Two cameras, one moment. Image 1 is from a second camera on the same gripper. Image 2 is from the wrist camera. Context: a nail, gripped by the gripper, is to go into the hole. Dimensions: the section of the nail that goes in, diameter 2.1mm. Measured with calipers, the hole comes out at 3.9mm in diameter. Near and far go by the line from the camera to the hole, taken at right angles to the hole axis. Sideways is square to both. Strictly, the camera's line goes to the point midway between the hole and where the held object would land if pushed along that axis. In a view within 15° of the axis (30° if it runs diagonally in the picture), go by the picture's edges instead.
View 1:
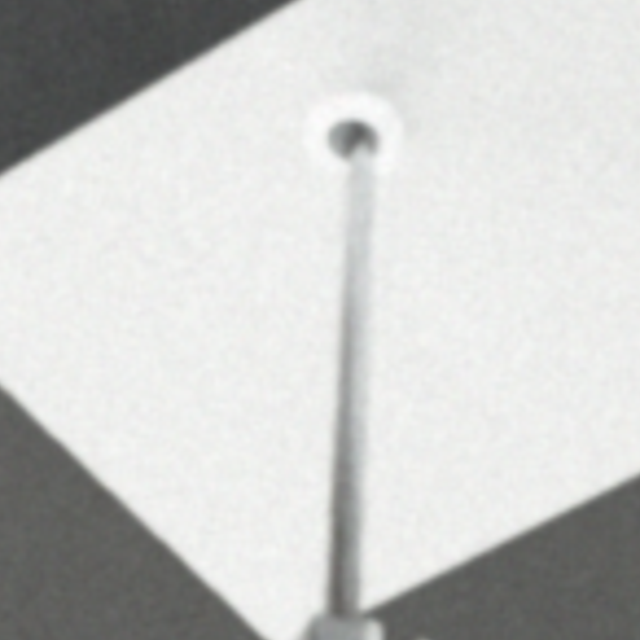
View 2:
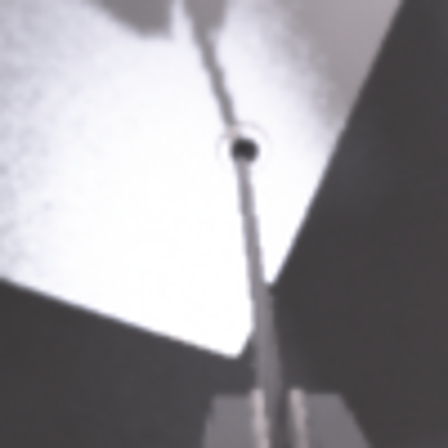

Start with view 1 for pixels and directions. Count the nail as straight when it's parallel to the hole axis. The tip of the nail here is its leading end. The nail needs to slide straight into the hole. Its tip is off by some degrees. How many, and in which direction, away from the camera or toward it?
5 degrees, away from the camera.
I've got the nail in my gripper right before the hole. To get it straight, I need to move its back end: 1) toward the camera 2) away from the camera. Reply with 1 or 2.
2
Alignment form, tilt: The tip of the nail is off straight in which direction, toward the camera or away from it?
The tip is off straight by 5° away from the camera.
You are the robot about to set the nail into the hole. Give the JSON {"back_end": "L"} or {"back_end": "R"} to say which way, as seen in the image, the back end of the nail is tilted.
{"back_end": "R"}
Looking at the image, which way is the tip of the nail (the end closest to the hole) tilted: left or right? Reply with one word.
left
